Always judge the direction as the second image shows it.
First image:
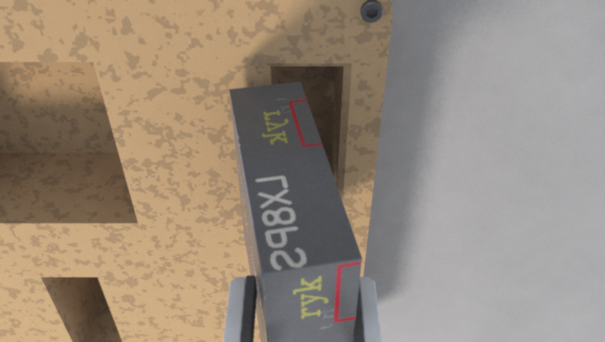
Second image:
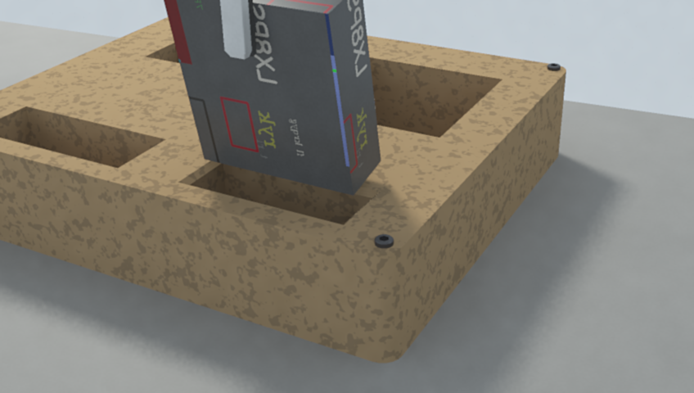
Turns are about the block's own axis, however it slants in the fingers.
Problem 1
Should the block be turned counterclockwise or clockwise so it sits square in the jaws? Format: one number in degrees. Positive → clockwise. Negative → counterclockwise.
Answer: 0
